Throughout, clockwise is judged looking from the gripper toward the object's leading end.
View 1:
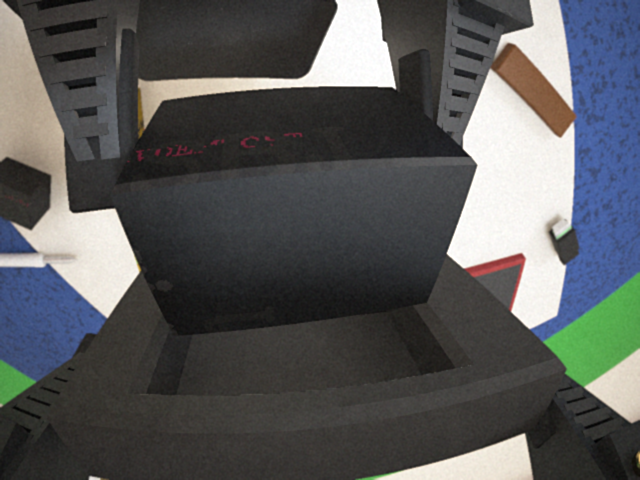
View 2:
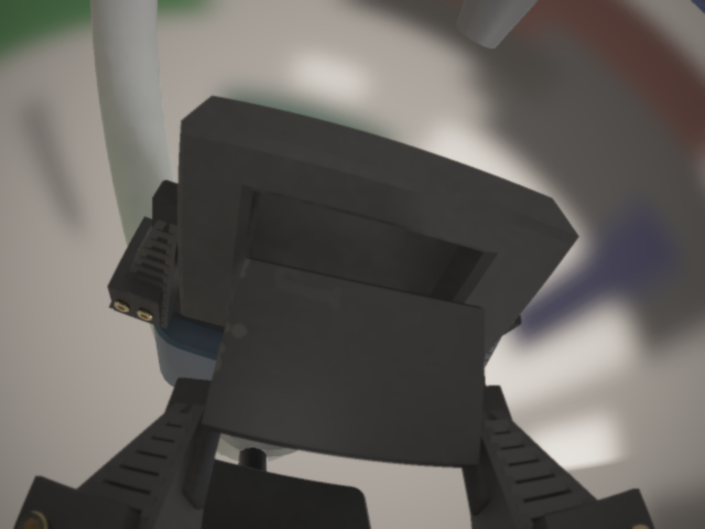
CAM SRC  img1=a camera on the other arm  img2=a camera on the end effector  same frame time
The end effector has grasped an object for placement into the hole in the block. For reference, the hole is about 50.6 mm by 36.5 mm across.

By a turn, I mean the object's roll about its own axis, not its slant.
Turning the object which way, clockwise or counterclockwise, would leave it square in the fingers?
Counterclockwise
